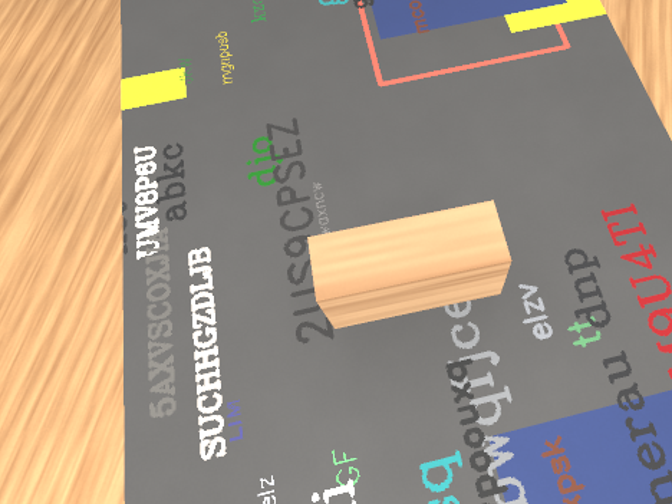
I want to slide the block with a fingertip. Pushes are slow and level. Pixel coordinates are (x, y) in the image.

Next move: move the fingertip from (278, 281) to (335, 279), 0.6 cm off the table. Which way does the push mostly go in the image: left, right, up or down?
right

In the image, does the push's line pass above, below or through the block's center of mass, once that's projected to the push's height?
Through it

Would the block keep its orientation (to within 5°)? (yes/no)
yes
